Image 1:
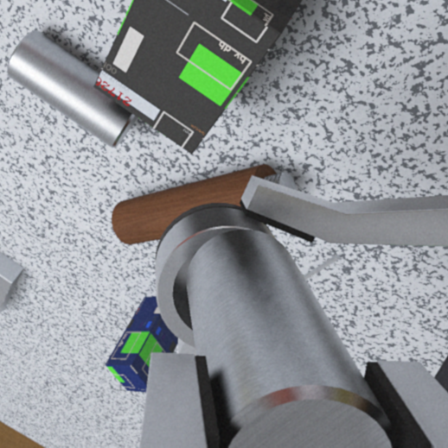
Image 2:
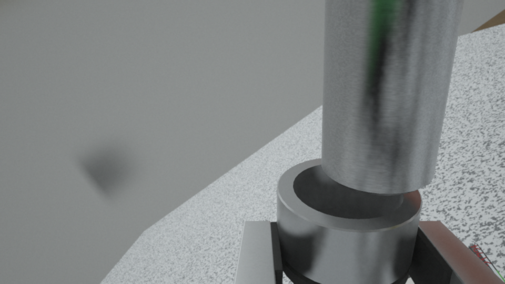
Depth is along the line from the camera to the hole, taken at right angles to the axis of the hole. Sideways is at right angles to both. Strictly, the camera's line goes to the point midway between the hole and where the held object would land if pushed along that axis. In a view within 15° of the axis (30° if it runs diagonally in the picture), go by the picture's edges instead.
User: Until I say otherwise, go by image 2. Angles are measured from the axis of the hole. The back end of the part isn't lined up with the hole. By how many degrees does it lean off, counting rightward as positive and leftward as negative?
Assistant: -2°
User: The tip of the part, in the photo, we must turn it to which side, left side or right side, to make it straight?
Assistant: left
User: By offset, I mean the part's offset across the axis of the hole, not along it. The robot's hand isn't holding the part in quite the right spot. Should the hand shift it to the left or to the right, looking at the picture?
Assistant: It should shift it to the left.
